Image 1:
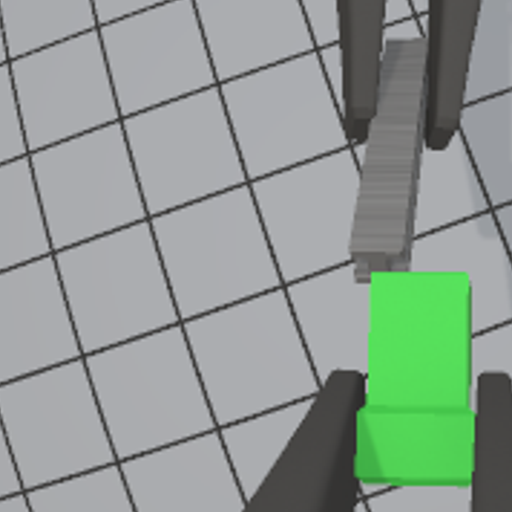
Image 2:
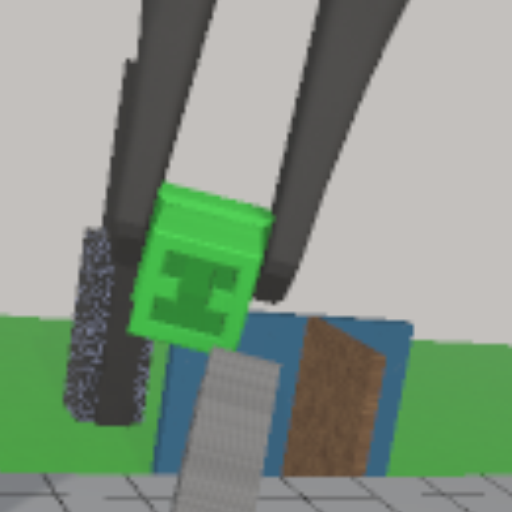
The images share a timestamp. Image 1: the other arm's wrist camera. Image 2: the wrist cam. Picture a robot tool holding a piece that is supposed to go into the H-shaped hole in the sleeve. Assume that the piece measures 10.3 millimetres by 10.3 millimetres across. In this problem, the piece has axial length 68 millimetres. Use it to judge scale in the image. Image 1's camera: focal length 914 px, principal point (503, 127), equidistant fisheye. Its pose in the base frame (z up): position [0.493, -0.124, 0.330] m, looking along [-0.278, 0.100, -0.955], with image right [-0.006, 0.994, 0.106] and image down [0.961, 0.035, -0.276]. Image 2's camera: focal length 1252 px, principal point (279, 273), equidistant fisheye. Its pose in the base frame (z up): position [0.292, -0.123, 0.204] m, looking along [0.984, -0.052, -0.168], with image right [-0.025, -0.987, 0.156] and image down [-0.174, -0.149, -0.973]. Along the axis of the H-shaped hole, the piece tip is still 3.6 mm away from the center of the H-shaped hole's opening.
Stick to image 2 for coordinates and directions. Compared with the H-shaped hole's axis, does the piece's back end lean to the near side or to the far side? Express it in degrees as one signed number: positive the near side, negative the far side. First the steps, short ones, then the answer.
Leading end at (239, 374)
20 mm back along its center line: (218, 478)
If it were straight, that would be at (237, 419)
The difference has a component of 68.2 px to the far side
At about 6.83 px/mm, that's 68.2 / 6.83 = 10.0 mm
Its back end leans asin(10.0 / 20) = 30° that way, so its leading end points to the near side
=> -30
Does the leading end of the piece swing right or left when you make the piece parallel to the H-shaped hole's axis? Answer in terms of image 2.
left
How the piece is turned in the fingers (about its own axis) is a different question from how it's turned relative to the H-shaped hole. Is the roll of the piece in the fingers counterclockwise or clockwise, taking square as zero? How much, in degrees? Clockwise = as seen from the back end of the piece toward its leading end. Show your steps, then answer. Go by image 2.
Across its leading end, its midline runs from (209, 366) to (268, 382)
Square in the fingers, that would run from (209, 371) to (269, 377)
So it's rolled about 15° clockwise
=> clockwise, 15 degrees
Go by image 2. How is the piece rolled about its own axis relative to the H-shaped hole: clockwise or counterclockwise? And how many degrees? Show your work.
Across its leading end, its midline runs from (209, 366) to (268, 382)
Matched to the H-shaped hole, that would run from (209, 366) to (269, 381)
So it's rolled about 1° clockwise
=> clockwise, 1 degree
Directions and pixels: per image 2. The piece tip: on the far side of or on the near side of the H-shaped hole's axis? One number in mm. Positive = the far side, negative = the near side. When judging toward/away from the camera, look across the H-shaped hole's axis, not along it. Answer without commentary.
+10.2
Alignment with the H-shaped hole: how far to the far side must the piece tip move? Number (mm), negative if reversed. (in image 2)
-10.2
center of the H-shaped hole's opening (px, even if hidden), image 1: (423, 279)
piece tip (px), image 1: (378, 268)
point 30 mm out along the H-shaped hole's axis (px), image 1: (427, 120)
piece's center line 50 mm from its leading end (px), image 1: (401, 101)
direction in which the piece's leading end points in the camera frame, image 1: [-0.01, 0.65, -0.76]
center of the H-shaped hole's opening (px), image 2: (194, 296)
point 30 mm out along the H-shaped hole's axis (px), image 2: (182, 353)
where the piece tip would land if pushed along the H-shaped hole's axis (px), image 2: (239, 367)
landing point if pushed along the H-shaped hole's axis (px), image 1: (378, 287)
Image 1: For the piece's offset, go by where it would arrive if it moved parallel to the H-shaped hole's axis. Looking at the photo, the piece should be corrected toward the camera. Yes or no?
Yes
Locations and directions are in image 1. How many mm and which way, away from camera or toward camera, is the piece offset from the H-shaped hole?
10.0 mm away from the camera.
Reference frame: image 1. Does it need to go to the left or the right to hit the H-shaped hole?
right
